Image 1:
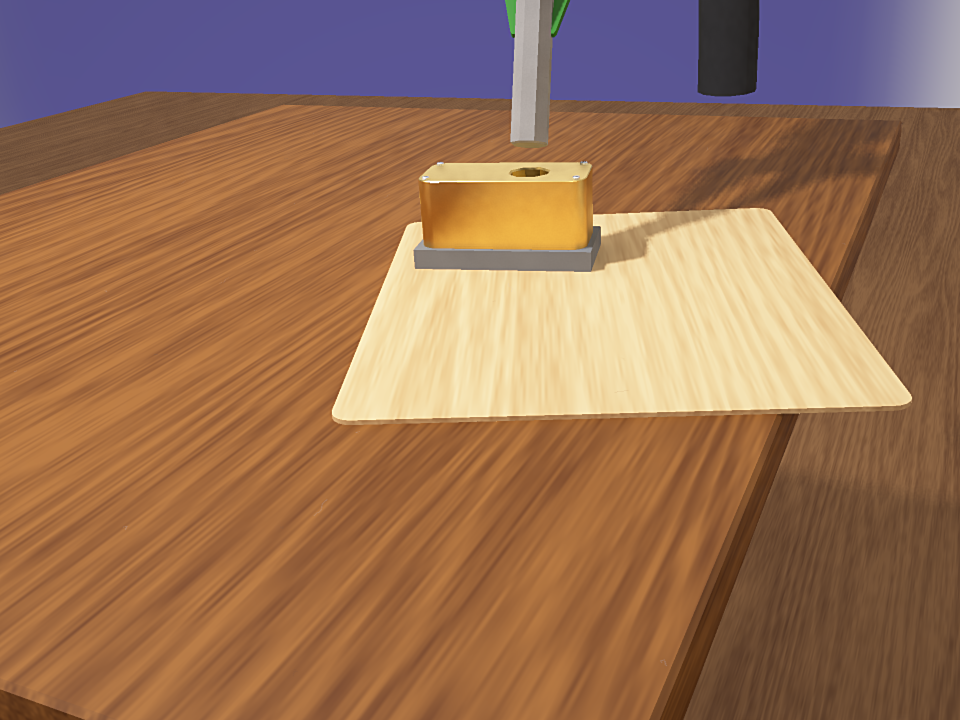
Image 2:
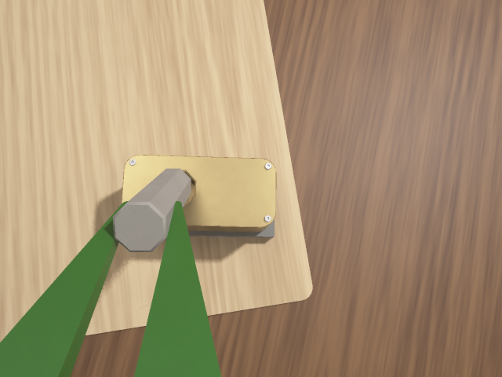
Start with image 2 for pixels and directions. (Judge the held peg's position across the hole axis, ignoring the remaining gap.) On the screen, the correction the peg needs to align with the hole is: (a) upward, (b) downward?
(a) upward
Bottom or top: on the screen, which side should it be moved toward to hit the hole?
top
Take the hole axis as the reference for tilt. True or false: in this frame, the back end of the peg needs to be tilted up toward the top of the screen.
True
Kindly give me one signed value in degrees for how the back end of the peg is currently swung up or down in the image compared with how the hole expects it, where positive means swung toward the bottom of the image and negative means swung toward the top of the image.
+22°
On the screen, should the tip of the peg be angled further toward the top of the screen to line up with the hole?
No
